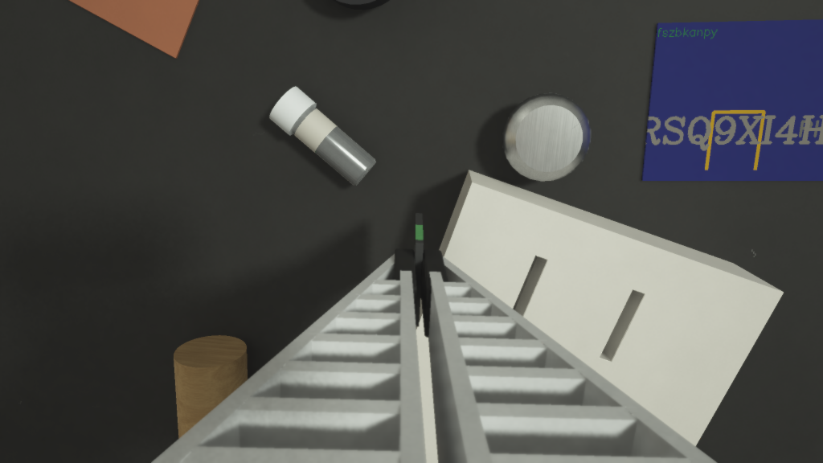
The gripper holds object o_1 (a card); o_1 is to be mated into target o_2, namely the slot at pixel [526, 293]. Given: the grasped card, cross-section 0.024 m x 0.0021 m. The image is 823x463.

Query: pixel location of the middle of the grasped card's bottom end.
(417, 248)
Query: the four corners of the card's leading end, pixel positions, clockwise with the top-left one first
(415, 212), (422, 213), (418, 283), (412, 282)
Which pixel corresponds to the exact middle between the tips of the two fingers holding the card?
(417, 270)
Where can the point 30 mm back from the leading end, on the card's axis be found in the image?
(417, 283)
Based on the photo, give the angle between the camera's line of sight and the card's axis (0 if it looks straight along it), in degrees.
18°
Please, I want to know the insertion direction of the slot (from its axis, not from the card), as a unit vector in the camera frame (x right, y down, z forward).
[0.07, -0.24, 0.97]
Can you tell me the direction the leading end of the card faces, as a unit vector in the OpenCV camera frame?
[0.01, -0.28, 0.96]
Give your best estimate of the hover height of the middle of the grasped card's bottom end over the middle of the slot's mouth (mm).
1.8 mm
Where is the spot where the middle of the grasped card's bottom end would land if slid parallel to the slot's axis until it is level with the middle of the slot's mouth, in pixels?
(417, 247)
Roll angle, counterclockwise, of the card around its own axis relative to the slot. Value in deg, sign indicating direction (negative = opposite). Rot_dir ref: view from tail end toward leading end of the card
16
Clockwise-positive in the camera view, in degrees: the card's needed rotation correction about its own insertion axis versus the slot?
16°
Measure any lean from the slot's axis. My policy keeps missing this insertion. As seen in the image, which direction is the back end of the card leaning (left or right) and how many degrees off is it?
Right, 3 degrees
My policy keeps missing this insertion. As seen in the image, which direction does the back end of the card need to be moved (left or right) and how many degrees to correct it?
Left, 3 degrees
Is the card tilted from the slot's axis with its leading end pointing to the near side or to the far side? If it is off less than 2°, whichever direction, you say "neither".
near side
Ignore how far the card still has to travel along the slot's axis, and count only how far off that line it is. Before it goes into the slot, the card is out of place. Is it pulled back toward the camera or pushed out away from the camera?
Pulled back
